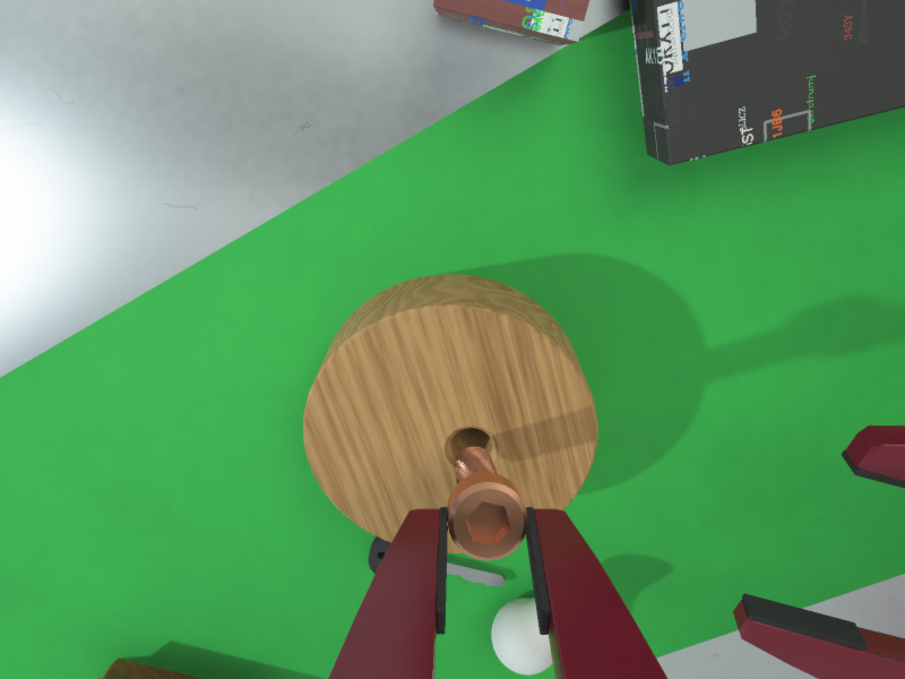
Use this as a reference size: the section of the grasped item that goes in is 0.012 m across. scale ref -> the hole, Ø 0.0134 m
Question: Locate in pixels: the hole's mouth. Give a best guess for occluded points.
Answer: (471, 449)

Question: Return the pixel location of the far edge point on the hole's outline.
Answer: (472, 466)

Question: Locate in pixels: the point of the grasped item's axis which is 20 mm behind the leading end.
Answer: (478, 484)

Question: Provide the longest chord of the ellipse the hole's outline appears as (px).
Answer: 42

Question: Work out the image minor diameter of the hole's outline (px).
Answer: 35

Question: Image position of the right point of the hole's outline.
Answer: (492, 448)

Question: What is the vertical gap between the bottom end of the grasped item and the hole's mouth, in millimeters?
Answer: 6.8

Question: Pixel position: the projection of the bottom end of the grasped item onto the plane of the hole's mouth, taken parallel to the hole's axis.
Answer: (472, 451)

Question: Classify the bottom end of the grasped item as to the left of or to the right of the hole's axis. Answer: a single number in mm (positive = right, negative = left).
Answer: 0.4

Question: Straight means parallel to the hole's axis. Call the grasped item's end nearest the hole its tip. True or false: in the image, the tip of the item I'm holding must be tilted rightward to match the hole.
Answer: True

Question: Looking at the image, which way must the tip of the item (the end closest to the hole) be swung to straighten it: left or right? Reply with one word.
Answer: right

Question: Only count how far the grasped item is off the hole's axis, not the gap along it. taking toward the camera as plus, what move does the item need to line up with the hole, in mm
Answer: +0.9 mm

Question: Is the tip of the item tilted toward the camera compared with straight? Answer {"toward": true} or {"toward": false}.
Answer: {"toward": false}

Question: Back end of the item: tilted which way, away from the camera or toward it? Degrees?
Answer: Toward the camera, 20°

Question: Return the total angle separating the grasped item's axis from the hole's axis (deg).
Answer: 21
